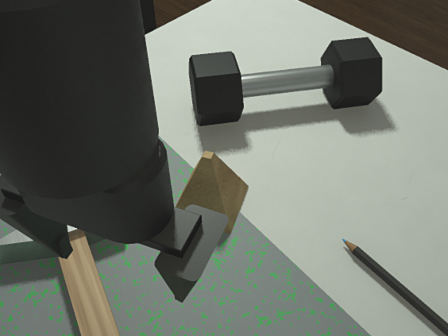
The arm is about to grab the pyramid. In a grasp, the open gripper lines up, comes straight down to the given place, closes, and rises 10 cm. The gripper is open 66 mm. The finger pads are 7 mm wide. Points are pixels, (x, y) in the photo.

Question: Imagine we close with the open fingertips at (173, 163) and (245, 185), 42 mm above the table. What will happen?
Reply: It's held firmly, and lifts cleanly.
